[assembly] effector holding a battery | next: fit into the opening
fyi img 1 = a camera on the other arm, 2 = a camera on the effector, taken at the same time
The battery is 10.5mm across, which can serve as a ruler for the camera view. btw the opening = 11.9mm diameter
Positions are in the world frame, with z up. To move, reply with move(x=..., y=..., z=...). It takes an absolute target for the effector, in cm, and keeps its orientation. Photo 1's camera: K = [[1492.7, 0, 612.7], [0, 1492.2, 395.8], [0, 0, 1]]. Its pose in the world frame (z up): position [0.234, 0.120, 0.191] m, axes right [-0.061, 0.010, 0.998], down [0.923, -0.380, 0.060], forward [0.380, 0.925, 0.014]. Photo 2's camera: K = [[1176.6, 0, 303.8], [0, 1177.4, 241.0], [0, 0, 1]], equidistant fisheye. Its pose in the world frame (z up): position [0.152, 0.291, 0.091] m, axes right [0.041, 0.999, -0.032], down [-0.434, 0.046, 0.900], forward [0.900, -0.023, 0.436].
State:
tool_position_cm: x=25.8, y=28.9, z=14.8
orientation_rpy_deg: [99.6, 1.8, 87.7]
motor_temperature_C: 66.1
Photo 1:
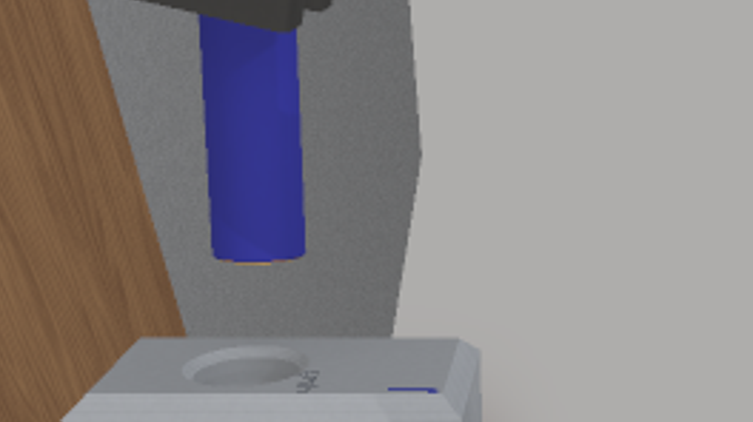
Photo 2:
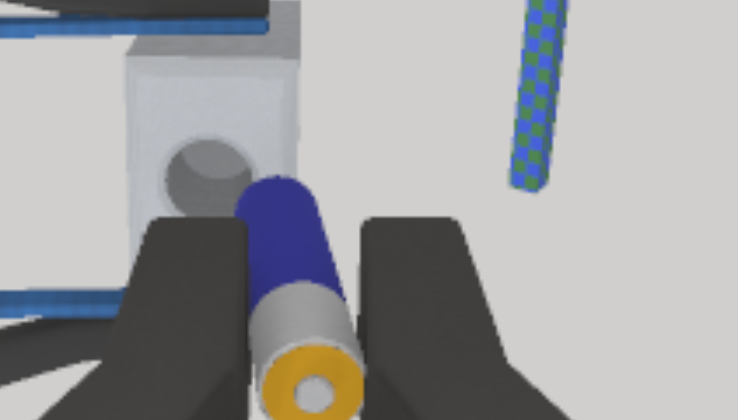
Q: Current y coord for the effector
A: 28.9
